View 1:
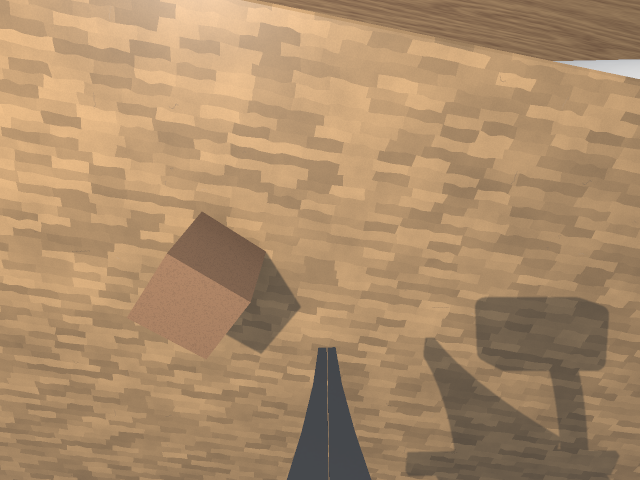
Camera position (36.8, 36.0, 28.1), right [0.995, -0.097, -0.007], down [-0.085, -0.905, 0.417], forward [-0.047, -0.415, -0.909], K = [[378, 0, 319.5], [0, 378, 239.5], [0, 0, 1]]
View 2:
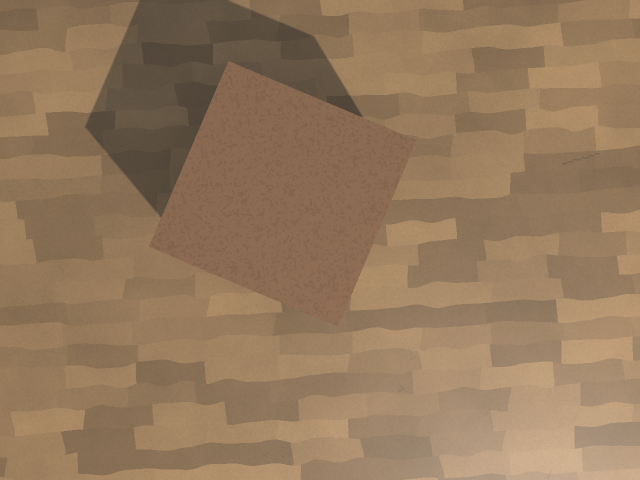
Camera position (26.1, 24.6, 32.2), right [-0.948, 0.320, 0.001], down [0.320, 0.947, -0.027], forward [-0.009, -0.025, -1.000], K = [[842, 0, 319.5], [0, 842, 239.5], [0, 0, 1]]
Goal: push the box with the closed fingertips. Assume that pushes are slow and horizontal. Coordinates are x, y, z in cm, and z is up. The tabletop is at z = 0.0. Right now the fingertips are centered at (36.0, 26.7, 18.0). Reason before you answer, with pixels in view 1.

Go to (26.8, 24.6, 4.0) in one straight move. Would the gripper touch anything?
Path of the gripper's tip: (327, 363) to (199, 254)
Height above the table: 18.0 cm to 4.0 cm
After 12.8 cm, a finger hits the box at (213, 280).
Answer: Yes.
